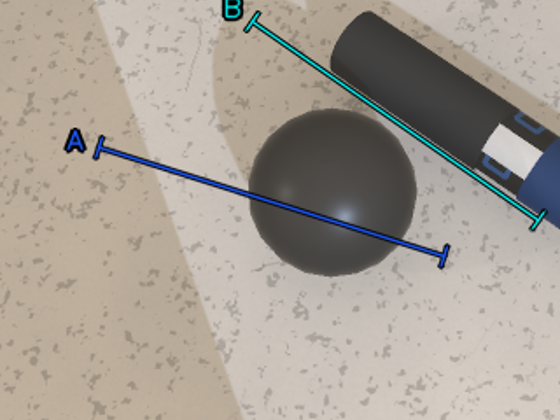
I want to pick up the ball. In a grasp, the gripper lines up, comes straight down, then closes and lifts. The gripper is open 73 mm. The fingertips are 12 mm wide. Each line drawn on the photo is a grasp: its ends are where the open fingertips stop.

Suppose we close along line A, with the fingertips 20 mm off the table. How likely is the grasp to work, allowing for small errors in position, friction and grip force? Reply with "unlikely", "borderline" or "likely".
likely
